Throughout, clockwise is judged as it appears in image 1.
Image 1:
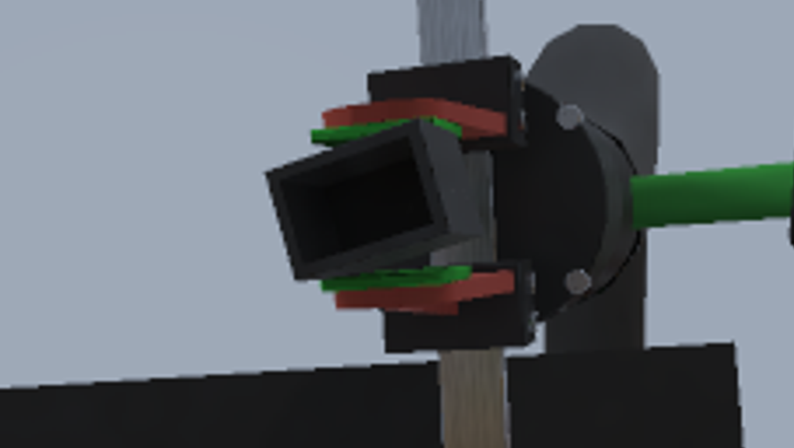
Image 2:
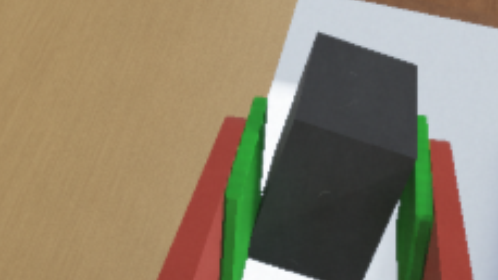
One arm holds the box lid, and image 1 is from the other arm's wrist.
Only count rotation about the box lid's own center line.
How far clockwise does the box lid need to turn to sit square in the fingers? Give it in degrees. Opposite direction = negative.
13

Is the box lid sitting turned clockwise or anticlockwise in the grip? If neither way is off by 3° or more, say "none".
Anticlockwise
